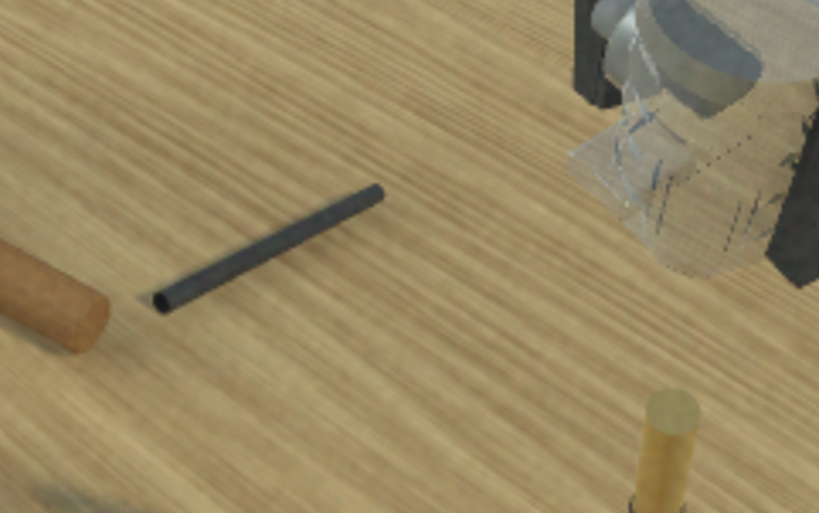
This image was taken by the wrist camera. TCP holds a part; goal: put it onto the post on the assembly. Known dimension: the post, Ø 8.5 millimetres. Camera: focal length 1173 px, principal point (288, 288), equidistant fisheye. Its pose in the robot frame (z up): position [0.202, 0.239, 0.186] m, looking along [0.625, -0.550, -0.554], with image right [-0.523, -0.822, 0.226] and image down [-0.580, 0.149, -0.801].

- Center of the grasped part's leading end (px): (692, 235)
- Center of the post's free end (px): (673, 411)
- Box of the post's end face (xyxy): [645, 388, 700, 434]
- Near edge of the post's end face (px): (669, 434)
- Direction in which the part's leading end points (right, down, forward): [0.10, 0.56, 0.82]
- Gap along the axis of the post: 40.4 mm
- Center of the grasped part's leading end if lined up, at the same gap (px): (699, 226)
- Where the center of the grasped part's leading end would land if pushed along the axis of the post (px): (667, 419)
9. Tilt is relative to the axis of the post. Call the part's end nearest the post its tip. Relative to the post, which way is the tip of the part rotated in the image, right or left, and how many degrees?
Left, 6 degrees
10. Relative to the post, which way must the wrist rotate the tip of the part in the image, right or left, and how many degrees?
Right, 6 degrees
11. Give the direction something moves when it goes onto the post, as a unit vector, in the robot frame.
[0.00, -0.45, -0.89]
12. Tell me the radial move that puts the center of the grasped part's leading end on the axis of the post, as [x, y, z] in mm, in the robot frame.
[0.4, -1.6, 0.8]
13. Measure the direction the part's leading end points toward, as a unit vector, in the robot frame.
[0.13, -0.45, -0.88]
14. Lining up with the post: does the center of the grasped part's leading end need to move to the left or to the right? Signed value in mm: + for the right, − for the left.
0.8
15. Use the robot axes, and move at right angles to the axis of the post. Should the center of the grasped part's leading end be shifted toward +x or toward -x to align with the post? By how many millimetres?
+x, 0.4 mm
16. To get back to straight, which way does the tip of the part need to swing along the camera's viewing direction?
Toward the camera
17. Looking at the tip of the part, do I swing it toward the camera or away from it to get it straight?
Toward
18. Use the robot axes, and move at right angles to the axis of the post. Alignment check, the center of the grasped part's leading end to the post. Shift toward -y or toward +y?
-y
